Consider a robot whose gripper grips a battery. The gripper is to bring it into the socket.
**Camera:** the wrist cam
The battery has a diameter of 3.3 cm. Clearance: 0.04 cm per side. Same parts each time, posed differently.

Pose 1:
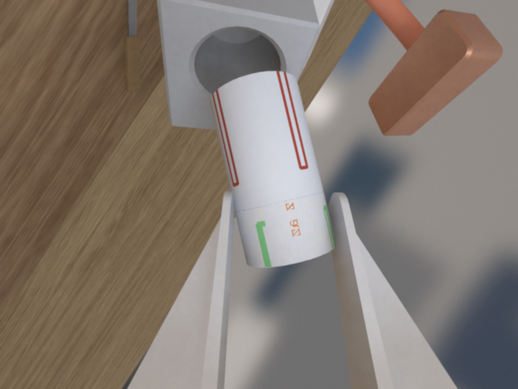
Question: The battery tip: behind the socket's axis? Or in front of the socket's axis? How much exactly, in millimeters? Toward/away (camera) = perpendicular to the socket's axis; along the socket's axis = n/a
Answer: In front, 0.2 mm
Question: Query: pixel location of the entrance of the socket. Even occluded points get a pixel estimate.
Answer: (238, 73)
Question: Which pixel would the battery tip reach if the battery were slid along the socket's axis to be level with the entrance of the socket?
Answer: (252, 72)

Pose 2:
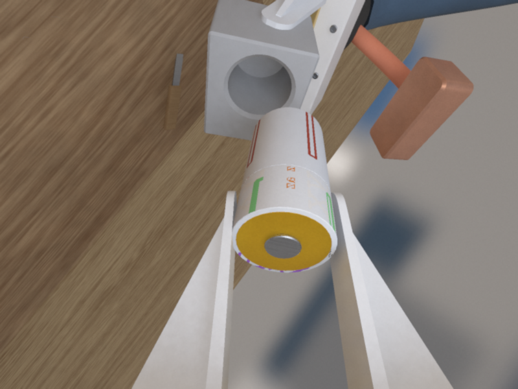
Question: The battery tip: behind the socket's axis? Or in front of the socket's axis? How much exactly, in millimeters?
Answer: Behind, 6.6 mm
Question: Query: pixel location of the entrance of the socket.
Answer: (259, 90)
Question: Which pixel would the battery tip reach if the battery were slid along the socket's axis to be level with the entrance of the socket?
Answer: (284, 100)

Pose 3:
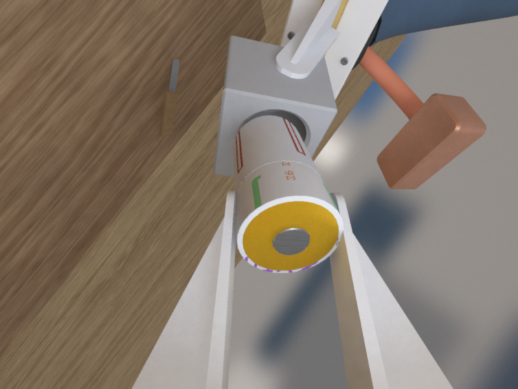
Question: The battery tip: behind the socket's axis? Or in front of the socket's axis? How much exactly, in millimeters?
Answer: In front, 2.4 mm
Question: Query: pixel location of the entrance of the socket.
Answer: (273, 139)
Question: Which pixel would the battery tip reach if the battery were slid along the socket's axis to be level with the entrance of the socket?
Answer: (267, 136)

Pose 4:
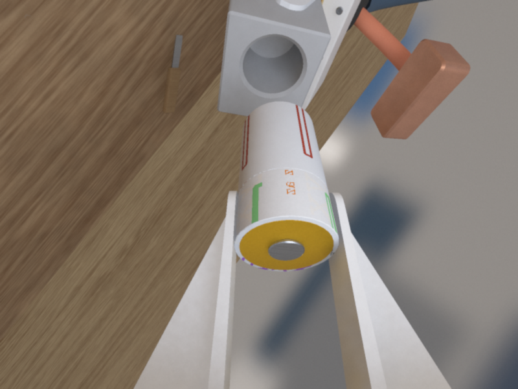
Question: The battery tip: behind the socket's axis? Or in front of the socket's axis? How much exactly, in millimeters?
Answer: Behind, 2.5 mm
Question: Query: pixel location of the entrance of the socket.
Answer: (272, 69)
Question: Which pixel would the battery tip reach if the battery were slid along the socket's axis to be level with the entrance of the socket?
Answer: (274, 73)

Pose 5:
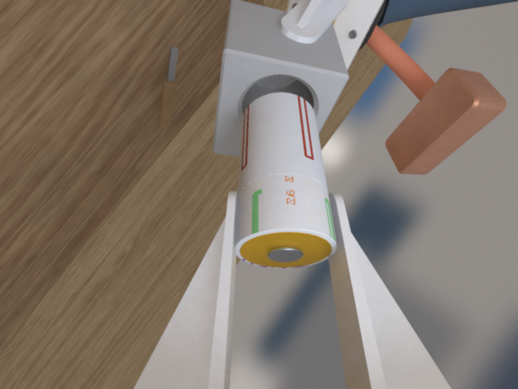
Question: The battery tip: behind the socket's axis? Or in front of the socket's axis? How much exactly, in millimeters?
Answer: 0.0 mm
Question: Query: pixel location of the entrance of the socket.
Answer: (277, 111)
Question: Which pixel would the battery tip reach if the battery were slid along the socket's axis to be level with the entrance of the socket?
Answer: (277, 111)

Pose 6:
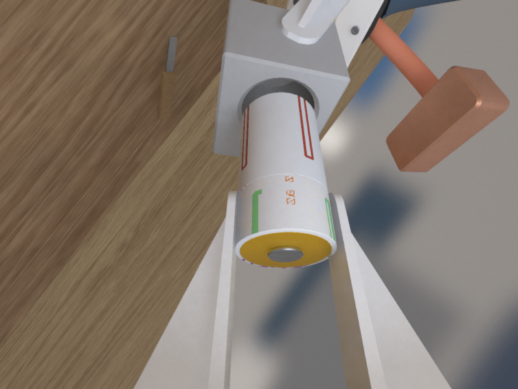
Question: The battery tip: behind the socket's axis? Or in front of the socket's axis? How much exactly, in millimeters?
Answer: In front, 0.1 mm
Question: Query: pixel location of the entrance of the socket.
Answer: (277, 113)
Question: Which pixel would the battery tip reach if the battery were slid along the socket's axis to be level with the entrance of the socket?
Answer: (277, 113)

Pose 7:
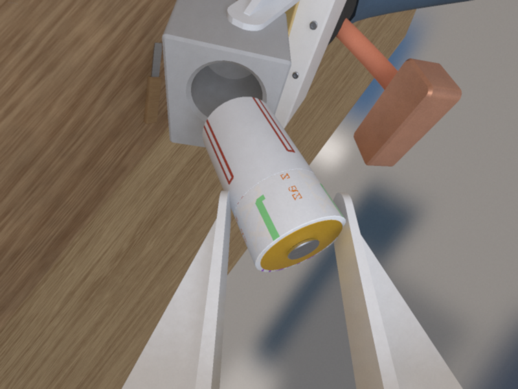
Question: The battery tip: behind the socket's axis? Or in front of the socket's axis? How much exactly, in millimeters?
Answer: Behind, 2.2 mm
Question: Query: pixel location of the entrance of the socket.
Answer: (226, 99)
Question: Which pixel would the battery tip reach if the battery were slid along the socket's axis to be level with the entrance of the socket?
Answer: (240, 104)

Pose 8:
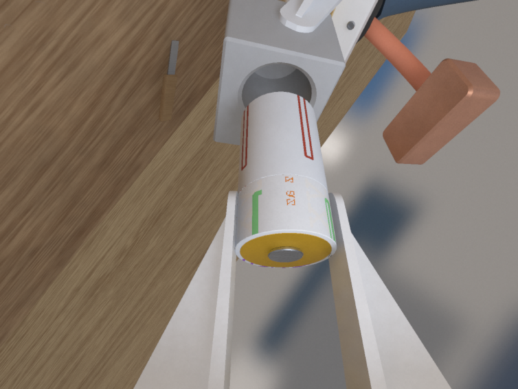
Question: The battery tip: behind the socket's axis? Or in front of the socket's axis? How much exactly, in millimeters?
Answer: 0.0 mm
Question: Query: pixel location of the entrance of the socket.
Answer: (276, 99)
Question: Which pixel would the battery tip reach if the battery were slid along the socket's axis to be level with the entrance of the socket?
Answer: (276, 99)
